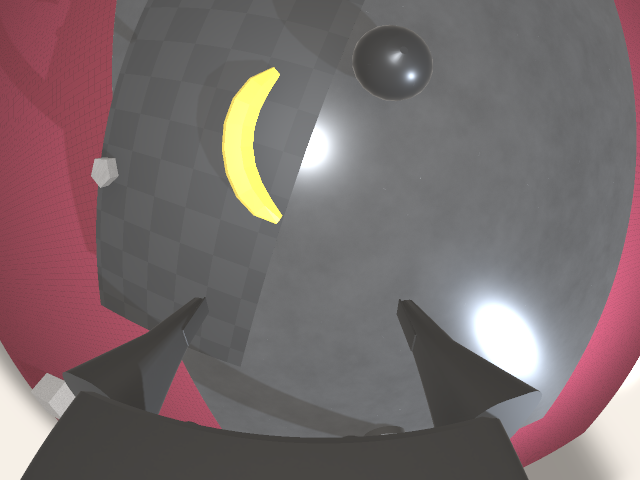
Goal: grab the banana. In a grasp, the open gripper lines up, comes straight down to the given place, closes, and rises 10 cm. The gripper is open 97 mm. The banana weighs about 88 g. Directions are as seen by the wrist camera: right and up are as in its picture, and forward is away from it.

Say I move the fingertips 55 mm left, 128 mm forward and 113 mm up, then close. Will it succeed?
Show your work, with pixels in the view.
Open fingertips: (210, 163) and (302, 158)
Their height above the table: 11 mm
Way in: clear.
The fingers overlap it by 18 mm from their tips.
Width at the pads: 35 mm
Once gripped, the pads press on it about 15° from head-on.
Weight: about 88 g
Center of mass: (246, 146), 16 mm horizontally from the middle of where it's gripped
The pads can hold that.
Answer: Yes.
